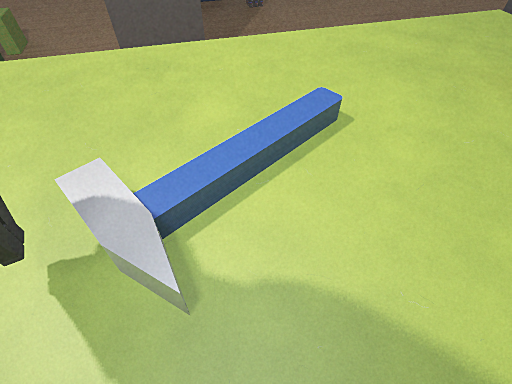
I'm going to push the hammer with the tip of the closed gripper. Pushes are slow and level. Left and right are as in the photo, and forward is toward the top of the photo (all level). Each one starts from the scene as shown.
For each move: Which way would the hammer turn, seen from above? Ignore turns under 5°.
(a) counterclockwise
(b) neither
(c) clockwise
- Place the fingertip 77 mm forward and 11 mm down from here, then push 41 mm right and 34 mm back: b
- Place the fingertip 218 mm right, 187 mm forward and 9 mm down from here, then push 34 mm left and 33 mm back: b
